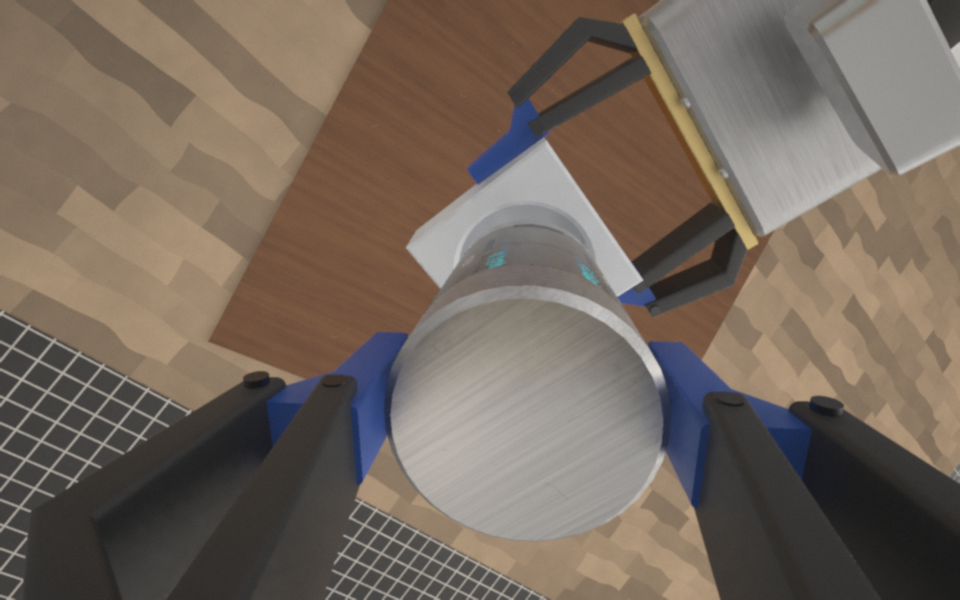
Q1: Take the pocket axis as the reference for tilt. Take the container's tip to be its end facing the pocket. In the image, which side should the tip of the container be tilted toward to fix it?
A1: Left

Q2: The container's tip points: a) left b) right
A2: b

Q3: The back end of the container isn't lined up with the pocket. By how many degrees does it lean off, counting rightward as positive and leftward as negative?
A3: -1.8°

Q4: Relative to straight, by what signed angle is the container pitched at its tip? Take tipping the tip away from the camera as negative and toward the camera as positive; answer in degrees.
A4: -7.5°

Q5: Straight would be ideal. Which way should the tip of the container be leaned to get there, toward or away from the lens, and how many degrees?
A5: Toward the lens, 7.5°
